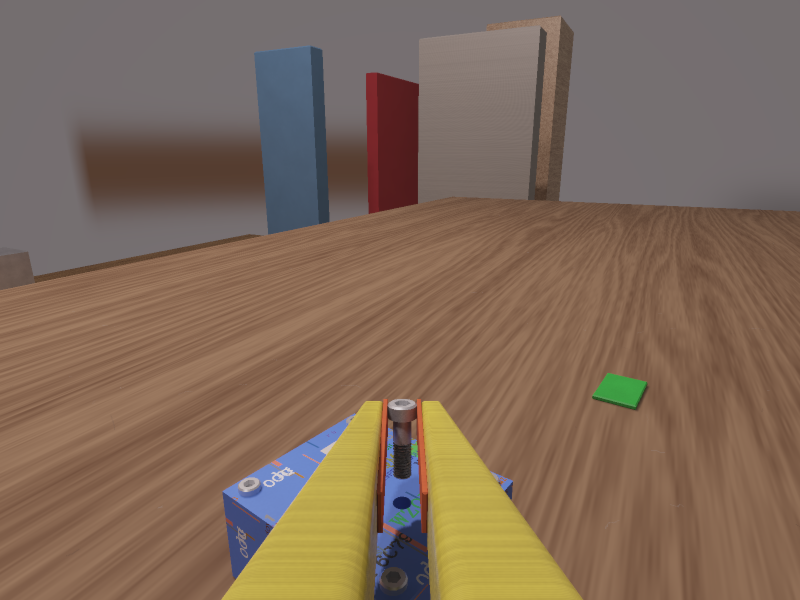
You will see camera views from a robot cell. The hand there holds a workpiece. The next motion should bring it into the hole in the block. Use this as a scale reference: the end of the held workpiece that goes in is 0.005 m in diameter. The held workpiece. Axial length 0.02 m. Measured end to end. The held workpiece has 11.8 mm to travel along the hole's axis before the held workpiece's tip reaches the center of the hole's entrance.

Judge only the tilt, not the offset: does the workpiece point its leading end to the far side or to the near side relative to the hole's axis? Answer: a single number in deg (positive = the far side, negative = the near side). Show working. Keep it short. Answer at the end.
Leading end at (402, 475)
20 mm back along its center line: (402, 403)
If it were straight, that would be at (402, 408)
The difference has a component of 6.1 px to the far side
At about 1.91 px/mm, that's 6.1 / 1.91 = 3.2 mm
Its back end leans asin(3.2 / 20) = 9° that way, so its leading end points to the near side
Answer: -9

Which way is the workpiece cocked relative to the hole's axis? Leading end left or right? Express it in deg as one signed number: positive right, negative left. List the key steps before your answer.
Leading end at (402, 475)
20 mm back along its center line: (402, 403)
If it were straight, that would be at (402, 408)
The difference has a component of 0.1 px left
At about 3.86 px/mm, that's 0.1 / 3.86 = 0.0 mm
Its back end leans asin(0.0 / 20) = 0° that way
Answer: 0

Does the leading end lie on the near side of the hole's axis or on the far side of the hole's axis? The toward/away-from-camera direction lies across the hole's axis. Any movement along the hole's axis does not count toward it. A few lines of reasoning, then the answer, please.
Leading end at (402, 475), hole at (402, 502)
Gap along the axis ≈ 11.8 mm
Pushed straight in, it lands at (402, 512)
Its miss has a component of 9.2 px to the near side
Scale that way ≈ 2.49 px/mm
Offset = 9.2 / 2.49 = 3.7 mm
Answer: near side
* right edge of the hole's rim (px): (411, 502)
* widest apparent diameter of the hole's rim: 19 px
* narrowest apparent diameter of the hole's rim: 13 px
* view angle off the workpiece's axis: 63°
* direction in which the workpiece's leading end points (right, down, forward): [0.00, 0.99, 0.13]
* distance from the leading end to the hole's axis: 3.7 mm
